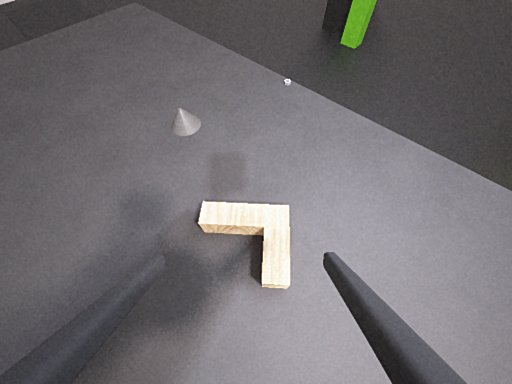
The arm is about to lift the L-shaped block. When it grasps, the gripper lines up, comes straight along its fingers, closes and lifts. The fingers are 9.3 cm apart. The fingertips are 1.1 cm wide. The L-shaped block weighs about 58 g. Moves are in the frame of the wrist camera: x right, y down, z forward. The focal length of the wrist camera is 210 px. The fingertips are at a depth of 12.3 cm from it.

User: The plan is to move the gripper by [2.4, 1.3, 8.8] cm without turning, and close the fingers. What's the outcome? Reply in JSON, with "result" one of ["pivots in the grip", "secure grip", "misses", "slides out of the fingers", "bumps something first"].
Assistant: {"result": "secure grip"}

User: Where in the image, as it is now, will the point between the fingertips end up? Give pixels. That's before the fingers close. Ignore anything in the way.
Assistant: [272, 245]

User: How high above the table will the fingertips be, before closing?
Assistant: 1.7 cm
